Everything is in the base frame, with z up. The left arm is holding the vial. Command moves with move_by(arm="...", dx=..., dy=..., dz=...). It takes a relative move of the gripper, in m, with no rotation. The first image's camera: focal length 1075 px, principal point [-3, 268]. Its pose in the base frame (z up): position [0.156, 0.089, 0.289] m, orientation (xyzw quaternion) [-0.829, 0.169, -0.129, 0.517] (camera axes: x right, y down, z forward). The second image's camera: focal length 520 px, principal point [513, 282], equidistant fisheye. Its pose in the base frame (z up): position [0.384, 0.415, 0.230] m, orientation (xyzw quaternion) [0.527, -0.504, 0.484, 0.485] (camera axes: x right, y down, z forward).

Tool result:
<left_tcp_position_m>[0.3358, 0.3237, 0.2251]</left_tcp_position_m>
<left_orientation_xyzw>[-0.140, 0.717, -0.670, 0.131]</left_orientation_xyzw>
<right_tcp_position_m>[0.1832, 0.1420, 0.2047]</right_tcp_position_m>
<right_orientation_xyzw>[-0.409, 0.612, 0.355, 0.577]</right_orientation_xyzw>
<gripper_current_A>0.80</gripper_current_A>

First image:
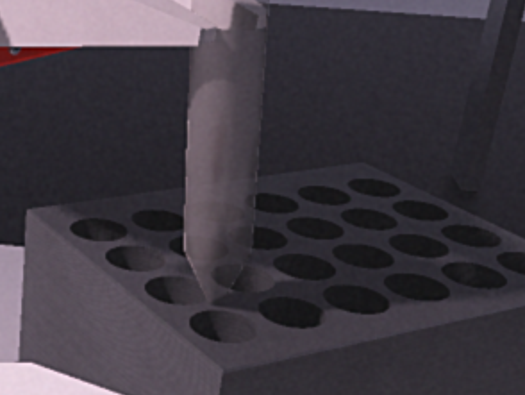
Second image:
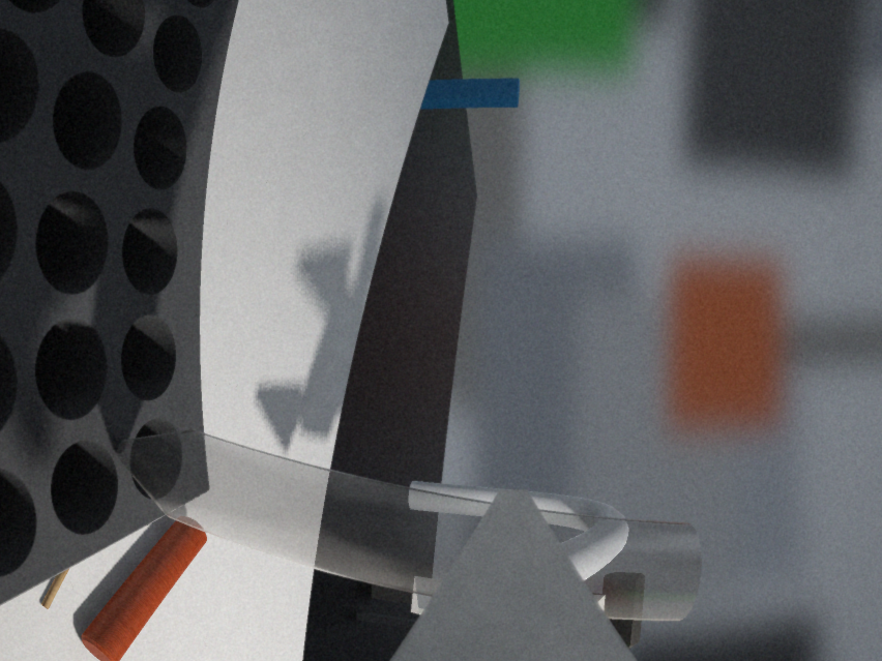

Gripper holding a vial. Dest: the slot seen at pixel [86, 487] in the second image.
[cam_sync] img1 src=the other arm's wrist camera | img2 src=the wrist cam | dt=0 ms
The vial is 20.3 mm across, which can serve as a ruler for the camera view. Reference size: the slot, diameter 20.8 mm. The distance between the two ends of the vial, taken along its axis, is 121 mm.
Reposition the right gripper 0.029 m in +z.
move_by(arm="right", dx=0.0000, dy=0.0000, dz=0.0290)
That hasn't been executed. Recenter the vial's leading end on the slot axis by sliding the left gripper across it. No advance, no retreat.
move_by(arm="left", dx=-0.0059, dy=0.0123, dz=0.0000)
